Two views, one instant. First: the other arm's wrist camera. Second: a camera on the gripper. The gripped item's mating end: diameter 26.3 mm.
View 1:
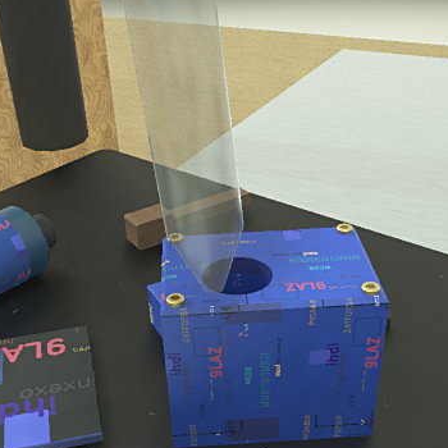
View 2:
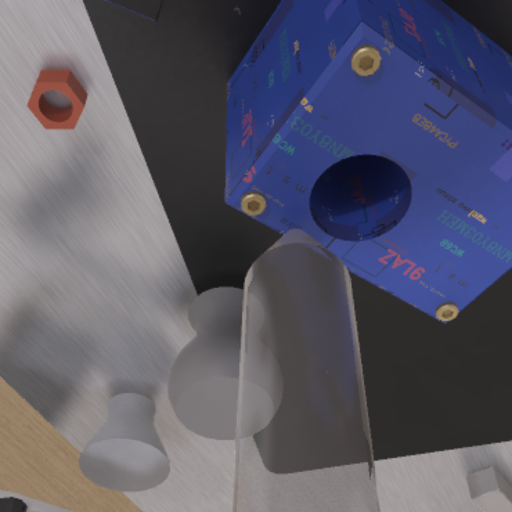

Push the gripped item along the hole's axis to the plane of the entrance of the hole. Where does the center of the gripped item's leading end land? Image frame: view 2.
(294, 227)
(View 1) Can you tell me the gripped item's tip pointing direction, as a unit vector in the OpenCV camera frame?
[0.13, 0.85, 0.50]
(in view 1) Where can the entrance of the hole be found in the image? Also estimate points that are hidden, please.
(237, 275)
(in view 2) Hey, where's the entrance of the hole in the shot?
(360, 200)
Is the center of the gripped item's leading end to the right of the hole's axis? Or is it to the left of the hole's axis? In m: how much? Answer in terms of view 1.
0.0085 m left
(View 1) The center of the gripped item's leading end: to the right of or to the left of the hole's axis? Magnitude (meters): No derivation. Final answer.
0.0085 m left
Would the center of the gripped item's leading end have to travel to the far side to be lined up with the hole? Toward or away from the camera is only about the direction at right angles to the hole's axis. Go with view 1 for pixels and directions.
Yes
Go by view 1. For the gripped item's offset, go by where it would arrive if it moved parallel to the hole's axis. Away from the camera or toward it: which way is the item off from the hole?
toward
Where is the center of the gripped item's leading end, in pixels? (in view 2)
(295, 239)
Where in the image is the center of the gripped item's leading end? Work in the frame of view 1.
(214, 289)
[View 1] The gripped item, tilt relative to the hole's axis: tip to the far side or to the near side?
Near side
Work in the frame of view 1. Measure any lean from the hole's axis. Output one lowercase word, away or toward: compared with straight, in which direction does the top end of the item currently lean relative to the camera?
away
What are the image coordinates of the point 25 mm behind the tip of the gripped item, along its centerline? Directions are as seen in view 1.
(204, 224)
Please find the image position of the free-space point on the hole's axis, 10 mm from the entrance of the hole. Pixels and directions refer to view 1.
(236, 252)
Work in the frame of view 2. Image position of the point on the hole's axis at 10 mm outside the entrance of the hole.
(364, 223)
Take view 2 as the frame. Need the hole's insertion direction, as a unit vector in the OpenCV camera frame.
[0.00, -0.76, 0.66]
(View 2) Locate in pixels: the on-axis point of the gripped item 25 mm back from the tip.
(297, 292)
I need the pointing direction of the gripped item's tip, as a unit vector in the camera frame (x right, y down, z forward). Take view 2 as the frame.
[0.04, -0.67, 0.74]
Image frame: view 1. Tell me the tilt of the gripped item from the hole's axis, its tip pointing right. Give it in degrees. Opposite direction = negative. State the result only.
6
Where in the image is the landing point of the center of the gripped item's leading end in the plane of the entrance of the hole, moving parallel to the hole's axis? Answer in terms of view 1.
(215, 301)
